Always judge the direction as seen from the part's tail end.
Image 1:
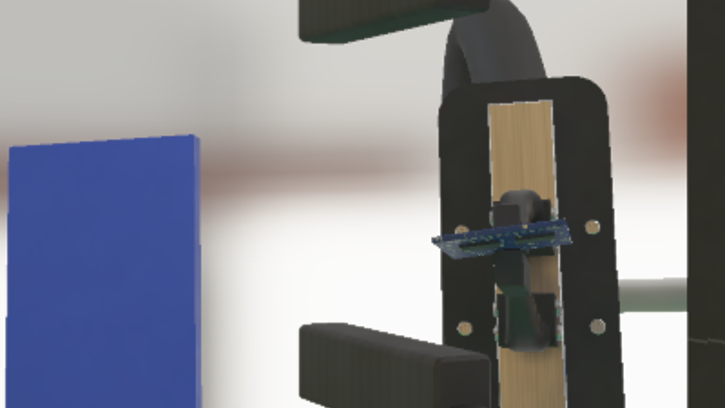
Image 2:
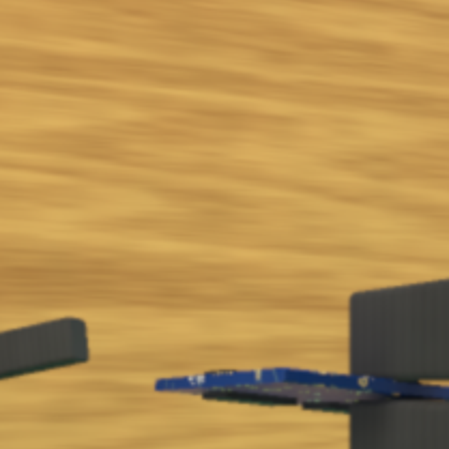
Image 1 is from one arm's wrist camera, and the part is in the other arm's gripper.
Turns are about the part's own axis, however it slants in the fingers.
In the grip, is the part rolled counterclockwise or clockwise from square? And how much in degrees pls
clockwise, 6°
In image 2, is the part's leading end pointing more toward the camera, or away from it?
away
